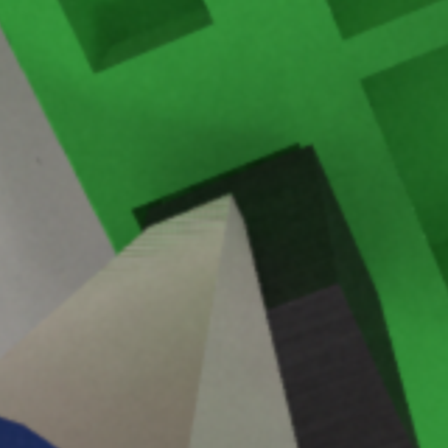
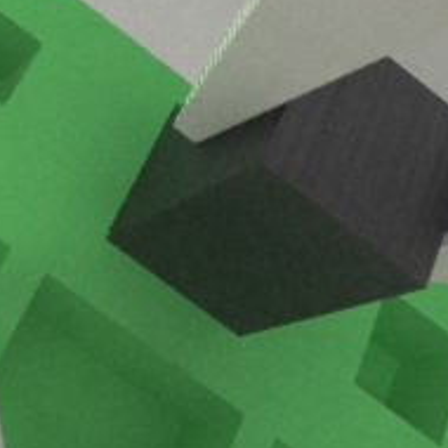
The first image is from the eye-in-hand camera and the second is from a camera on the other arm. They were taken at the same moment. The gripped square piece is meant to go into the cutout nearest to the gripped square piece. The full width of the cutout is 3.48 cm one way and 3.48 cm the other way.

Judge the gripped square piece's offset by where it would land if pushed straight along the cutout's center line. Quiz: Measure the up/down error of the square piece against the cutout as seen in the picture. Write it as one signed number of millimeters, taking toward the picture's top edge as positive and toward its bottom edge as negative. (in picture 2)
-1.2 mm
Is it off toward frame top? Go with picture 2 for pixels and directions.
No
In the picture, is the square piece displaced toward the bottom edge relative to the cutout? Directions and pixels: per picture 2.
Yes
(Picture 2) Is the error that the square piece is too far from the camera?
No
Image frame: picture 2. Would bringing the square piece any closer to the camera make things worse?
Yes
